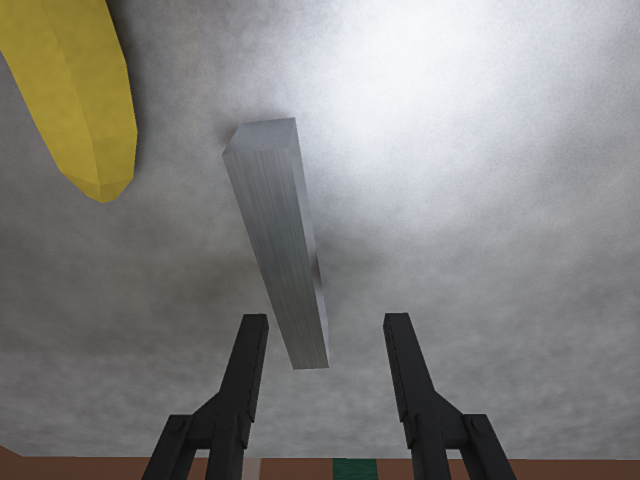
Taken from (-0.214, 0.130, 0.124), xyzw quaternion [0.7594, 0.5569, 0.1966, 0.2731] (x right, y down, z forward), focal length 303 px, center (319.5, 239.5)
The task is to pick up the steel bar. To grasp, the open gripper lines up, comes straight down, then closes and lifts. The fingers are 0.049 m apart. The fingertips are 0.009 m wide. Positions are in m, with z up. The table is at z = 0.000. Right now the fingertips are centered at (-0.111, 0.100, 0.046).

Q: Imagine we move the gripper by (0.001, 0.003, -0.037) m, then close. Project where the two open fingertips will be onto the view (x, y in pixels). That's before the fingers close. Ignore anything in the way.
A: (284, 260) and (379, 259)

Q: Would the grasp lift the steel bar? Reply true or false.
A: false

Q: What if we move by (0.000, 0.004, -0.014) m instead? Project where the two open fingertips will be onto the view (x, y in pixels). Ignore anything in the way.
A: (281, 292) and (388, 291)

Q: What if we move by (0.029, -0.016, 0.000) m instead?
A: (260, 360) and (360, 359)

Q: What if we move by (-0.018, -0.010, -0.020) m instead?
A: (237, 264) and (347, 263)

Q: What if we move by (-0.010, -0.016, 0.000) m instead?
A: (223, 313) and (341, 312)

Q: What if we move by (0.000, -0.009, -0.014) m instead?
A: (253, 299) and (359, 298)

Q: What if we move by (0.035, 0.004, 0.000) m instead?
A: (303, 360) and (403, 360)

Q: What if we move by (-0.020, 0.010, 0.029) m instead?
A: (257, 357) and (420, 356)
